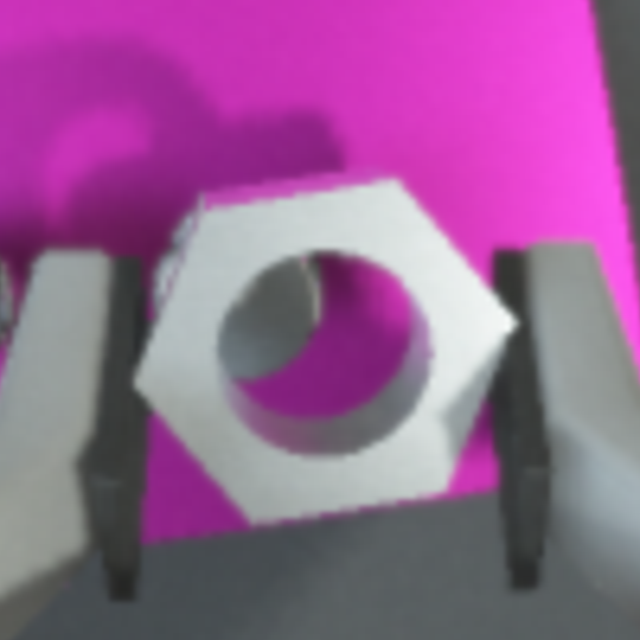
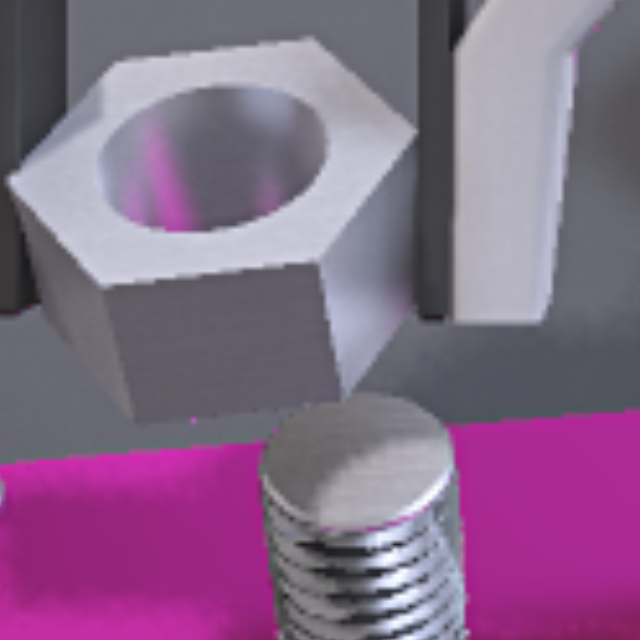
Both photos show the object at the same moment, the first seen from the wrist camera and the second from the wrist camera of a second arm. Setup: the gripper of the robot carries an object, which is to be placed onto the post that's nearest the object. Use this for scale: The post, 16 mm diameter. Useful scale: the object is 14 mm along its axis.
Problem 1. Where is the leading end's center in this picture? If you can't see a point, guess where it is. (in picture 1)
(313, 325)
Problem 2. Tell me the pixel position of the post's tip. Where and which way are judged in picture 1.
(236, 304)
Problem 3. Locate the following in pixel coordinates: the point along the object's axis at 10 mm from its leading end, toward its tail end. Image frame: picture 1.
(321, 346)
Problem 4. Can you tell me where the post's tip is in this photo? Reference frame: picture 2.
(356, 455)
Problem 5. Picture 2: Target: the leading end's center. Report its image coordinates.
(242, 297)
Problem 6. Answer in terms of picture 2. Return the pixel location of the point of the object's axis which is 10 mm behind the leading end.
(220, 194)
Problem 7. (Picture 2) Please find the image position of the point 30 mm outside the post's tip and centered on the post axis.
(329, 155)
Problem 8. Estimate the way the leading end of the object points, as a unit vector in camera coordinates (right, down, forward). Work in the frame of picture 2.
[0.08, 0.77, 0.64]
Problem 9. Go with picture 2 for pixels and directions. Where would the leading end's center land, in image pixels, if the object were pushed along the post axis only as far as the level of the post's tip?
(263, 466)
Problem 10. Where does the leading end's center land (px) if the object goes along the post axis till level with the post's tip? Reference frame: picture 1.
(313, 288)
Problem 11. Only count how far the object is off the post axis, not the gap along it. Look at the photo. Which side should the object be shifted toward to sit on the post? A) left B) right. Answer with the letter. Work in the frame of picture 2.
B
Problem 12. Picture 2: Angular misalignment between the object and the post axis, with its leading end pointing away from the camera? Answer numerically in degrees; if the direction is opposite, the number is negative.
1
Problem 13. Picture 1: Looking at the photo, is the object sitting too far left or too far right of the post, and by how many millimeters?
Too far right, 7.2 mm
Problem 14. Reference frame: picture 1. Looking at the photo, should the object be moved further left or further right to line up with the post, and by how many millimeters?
Further left, 7.2 mm
